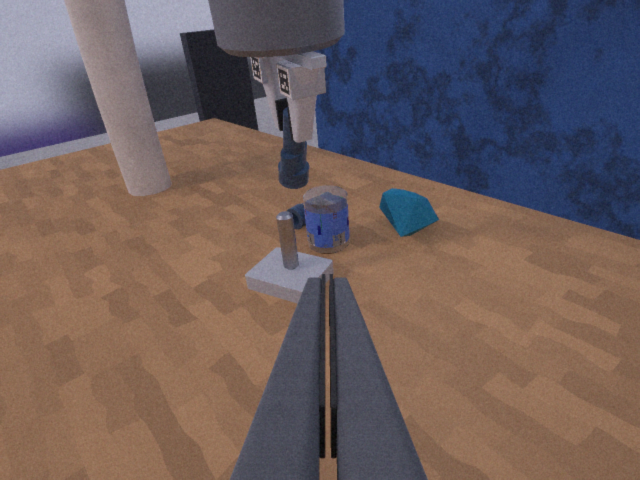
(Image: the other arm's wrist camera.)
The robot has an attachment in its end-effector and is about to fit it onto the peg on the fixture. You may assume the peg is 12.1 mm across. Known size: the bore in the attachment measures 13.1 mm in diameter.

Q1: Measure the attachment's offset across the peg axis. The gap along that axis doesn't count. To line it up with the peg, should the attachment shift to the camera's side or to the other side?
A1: the camera's side
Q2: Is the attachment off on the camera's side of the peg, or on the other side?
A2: the other side
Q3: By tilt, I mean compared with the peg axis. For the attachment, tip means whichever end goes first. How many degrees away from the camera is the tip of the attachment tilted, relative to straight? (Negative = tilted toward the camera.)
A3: 19°
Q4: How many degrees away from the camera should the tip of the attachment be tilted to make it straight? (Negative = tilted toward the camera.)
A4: -19°
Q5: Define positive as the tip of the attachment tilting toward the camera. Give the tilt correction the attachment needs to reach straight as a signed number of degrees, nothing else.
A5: 19
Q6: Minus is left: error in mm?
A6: 10 mm
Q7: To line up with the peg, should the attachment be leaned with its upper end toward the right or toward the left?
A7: Its upper end should be leaned toward the left.
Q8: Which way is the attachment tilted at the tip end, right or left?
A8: Left
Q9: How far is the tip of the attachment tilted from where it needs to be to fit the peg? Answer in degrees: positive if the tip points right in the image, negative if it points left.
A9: -6°
